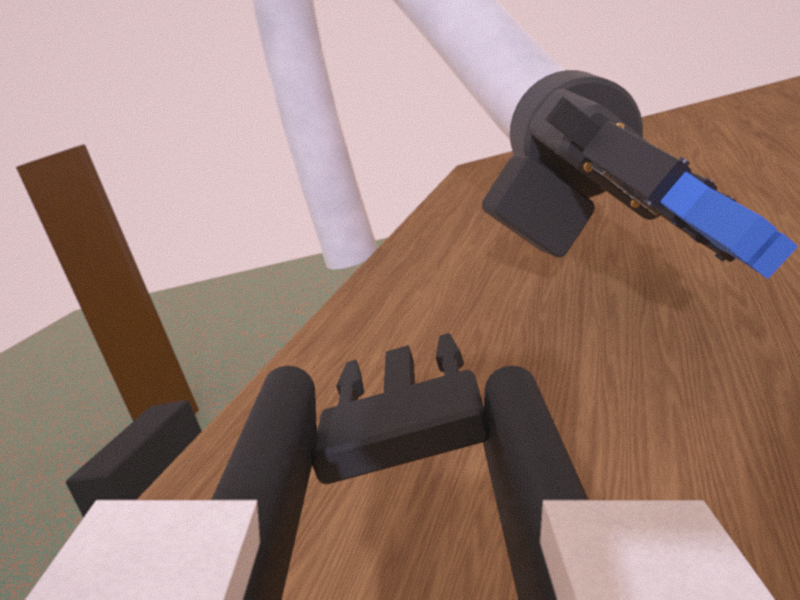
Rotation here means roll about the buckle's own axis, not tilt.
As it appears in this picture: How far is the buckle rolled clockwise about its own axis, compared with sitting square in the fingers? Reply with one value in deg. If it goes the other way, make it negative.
-17
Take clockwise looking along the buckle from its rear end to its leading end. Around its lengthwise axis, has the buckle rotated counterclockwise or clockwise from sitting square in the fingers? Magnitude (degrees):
17 degrees counterclockwise
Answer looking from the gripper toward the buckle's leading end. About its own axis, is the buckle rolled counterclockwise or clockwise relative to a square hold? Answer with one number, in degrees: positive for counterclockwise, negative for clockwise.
17
